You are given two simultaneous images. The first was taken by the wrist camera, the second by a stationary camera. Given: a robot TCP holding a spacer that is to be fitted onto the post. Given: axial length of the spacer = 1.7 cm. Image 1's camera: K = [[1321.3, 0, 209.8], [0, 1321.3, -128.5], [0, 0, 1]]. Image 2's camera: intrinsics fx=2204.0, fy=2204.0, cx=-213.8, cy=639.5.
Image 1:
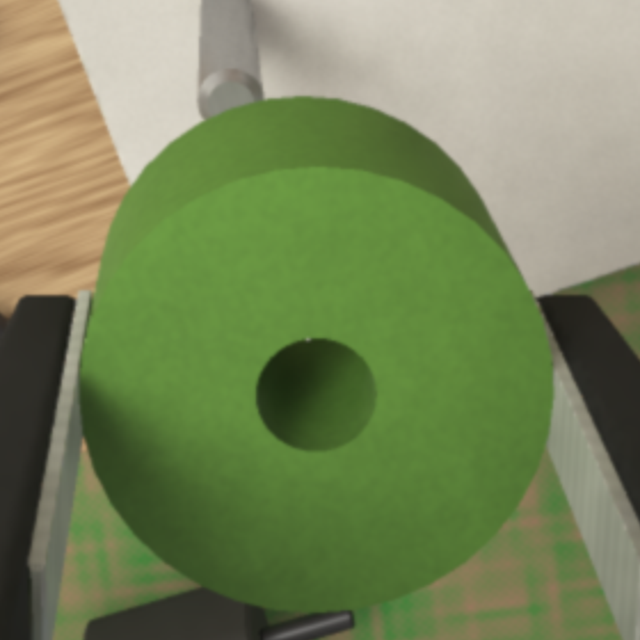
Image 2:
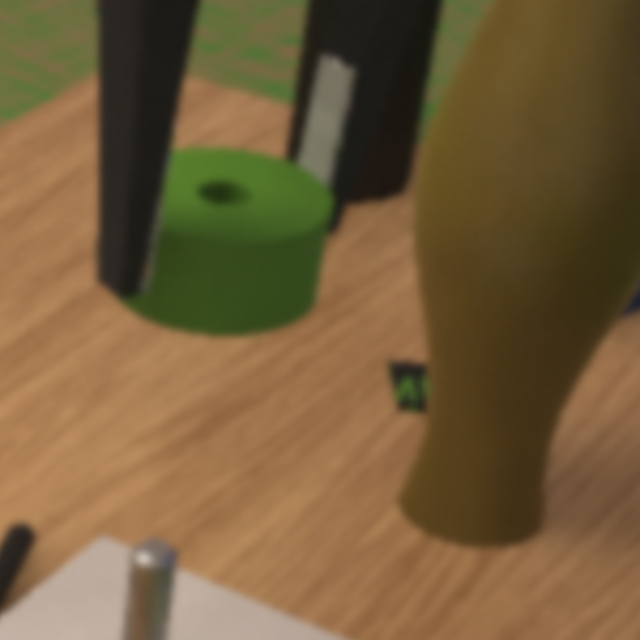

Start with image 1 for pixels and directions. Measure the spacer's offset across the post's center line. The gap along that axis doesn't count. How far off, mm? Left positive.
-5 mm
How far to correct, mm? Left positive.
5 mm
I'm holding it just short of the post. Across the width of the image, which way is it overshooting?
To the right.
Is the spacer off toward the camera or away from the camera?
away from the camera
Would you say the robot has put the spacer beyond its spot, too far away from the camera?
Yes
